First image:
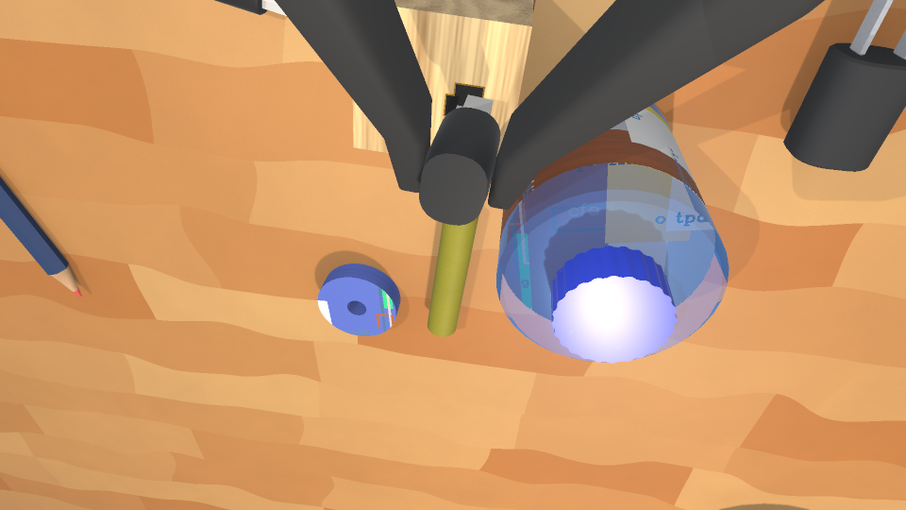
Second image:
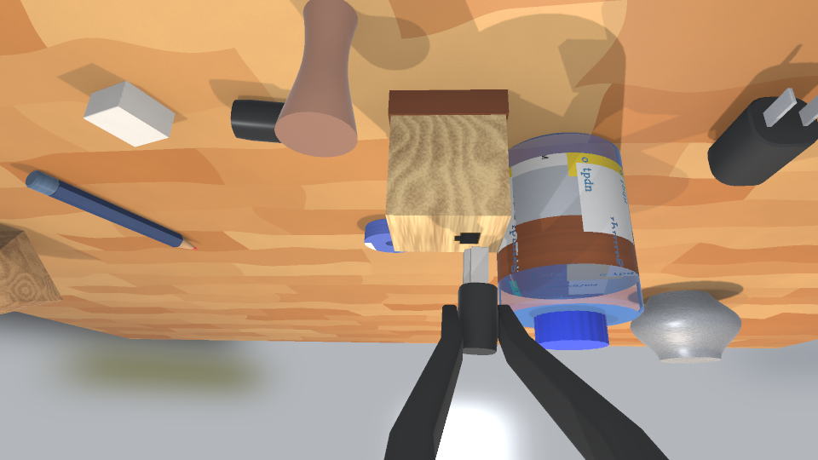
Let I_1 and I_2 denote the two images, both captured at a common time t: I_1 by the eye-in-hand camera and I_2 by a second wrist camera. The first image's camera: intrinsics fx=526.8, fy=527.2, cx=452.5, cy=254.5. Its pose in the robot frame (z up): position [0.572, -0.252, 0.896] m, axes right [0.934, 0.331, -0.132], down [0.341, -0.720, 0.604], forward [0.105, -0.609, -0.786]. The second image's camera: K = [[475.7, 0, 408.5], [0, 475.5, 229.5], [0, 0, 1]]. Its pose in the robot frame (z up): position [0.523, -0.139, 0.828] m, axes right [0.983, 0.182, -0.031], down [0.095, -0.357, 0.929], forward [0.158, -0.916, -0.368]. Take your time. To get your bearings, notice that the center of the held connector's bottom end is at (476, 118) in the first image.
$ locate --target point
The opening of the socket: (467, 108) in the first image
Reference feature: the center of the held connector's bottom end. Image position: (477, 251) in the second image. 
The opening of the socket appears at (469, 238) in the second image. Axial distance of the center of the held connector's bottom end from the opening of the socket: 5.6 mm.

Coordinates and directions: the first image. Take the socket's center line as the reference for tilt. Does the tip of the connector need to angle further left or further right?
Further left

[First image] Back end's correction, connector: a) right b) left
a
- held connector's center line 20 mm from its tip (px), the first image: (465, 151)
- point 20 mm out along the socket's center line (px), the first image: (457, 140)
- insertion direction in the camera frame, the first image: [0.13, -0.60, 0.79]
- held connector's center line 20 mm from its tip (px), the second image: (477, 301)
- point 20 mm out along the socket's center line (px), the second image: (470, 287)
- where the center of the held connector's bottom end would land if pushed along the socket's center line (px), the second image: (477, 238)
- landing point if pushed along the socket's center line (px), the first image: (478, 110)

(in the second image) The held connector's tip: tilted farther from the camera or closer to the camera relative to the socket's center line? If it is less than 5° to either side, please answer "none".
none
